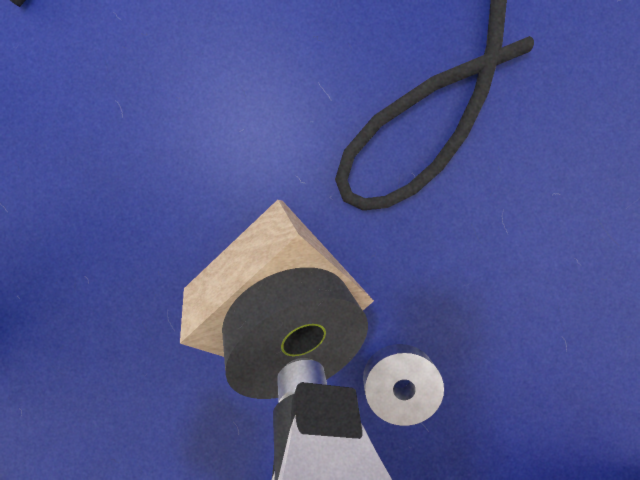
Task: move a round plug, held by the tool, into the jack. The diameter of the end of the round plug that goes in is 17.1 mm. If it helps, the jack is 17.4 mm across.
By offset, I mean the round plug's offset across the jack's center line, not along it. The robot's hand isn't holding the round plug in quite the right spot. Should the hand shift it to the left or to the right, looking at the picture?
It should shift it to the right.
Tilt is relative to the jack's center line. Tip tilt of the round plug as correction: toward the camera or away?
As correction, the tip should be tilted 4° toward the camera.
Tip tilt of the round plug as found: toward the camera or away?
As found, the tip is tilted 4° away from the camera.
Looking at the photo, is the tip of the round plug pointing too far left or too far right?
It's pointing too far right.
